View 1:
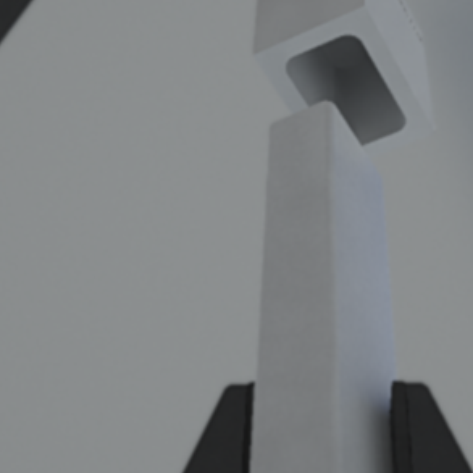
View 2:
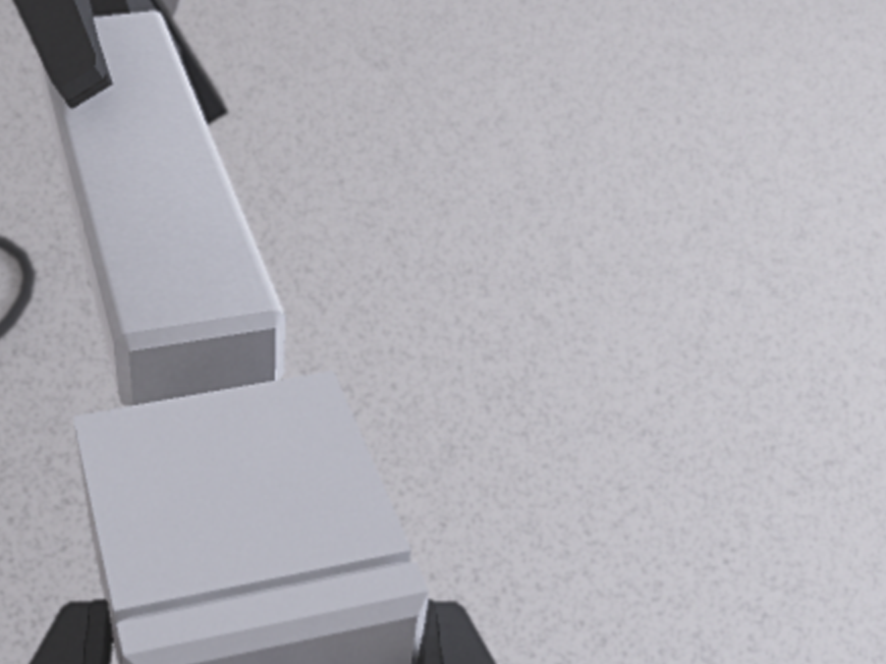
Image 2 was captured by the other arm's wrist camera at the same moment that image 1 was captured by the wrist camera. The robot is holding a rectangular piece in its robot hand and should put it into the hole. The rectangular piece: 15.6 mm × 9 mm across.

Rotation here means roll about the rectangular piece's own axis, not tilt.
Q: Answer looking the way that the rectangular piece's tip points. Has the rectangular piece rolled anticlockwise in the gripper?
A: Yes

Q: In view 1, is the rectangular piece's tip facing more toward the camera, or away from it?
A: Away

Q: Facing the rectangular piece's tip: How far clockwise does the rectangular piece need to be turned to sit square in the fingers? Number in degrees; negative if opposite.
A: -27

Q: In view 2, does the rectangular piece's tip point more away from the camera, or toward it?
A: Toward
